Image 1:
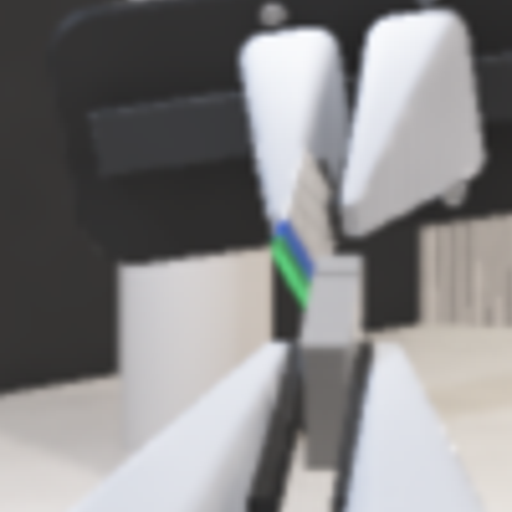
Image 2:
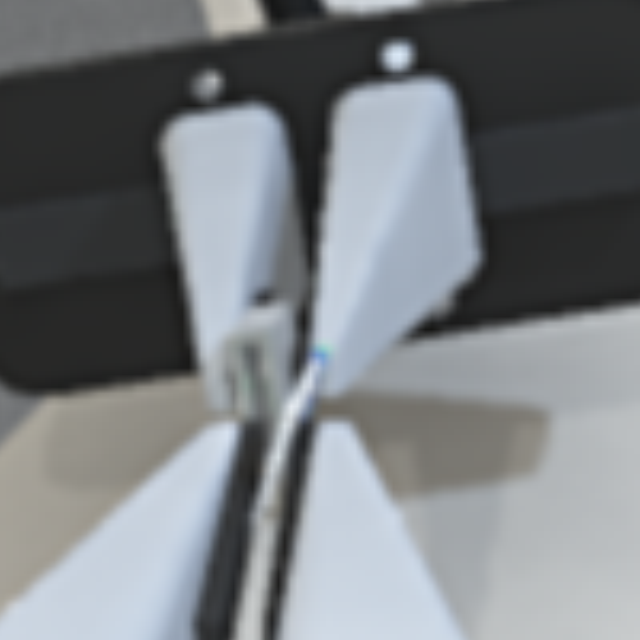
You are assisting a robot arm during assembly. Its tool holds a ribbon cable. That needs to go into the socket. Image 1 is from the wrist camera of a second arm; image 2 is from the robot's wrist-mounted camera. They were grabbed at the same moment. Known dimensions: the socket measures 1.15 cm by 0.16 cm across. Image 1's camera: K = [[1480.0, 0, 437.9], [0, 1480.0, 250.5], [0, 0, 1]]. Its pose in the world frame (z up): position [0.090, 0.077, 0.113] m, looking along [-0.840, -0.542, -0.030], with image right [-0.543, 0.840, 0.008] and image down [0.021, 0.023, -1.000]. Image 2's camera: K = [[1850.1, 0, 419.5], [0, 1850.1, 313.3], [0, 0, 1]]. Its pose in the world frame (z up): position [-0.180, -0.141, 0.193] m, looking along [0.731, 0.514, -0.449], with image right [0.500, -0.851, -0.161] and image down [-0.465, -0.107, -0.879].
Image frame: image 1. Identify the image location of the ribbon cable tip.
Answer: [297, 285]
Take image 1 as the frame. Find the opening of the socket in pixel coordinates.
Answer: [340, 312]
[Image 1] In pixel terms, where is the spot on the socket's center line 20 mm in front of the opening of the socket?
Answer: [349, 248]
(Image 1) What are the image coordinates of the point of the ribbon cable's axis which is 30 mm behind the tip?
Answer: [315, 199]
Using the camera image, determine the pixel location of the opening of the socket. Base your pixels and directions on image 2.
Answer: [259, 398]
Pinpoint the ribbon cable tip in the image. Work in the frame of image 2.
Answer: [308, 397]
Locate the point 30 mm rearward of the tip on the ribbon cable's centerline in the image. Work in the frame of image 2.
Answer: [282, 451]
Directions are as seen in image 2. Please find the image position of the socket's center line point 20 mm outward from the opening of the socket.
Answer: [238, 431]
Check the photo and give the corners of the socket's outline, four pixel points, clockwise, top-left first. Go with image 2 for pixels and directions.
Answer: [242, 346], [258, 344], [276, 450], [261, 453]
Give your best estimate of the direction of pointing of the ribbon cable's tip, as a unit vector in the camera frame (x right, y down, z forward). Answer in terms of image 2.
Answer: [0.01, -0.11, 0.99]
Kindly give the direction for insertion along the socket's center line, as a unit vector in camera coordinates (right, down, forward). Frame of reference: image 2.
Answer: [0.01, -0.11, 0.99]
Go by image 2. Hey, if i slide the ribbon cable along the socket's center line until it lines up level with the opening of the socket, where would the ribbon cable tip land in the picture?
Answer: [313, 387]
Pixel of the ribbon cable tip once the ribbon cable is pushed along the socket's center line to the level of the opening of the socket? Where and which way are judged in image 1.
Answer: [291, 310]
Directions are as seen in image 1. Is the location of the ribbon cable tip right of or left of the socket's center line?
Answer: Left
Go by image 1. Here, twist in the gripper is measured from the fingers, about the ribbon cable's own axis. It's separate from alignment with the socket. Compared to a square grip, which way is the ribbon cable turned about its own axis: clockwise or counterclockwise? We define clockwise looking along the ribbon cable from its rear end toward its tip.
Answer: Clockwise
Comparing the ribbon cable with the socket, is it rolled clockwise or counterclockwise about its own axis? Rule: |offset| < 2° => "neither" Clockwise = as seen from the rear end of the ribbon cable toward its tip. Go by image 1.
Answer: Clockwise
